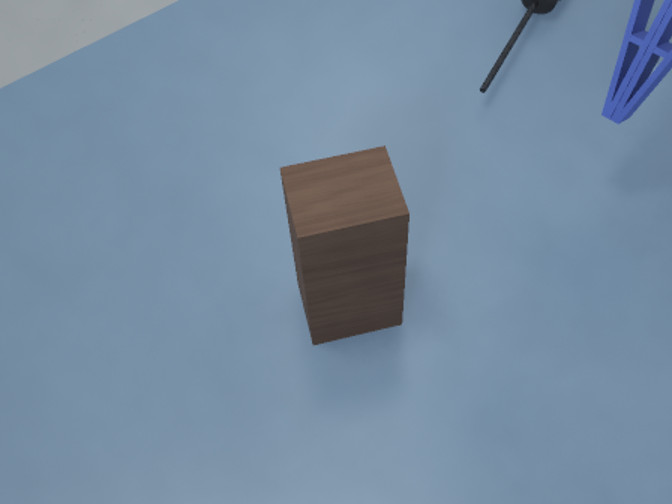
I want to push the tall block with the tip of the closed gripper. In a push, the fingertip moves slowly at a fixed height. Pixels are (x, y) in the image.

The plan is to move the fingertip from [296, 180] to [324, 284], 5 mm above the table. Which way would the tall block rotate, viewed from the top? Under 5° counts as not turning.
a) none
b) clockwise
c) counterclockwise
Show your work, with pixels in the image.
In the image, it goes mostly down.
The center of mass is at [346, 253]. Projected to the push's height, it's at [348, 297].
The push's line passes left of the center of mass.
Pushing down, left of the center of mass, turns it counterclockwise.
Answer: c
